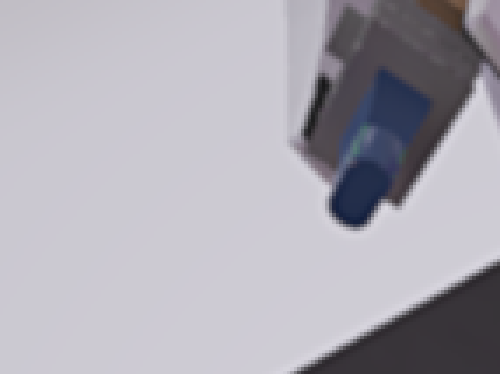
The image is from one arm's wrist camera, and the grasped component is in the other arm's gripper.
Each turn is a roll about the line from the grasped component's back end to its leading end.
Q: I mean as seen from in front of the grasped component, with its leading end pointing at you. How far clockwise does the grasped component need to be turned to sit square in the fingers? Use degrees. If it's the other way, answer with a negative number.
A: 23

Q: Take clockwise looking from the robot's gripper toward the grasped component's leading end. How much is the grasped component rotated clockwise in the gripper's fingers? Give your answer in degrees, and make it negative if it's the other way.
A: 23

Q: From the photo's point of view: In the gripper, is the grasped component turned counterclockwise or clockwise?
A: counterclockwise
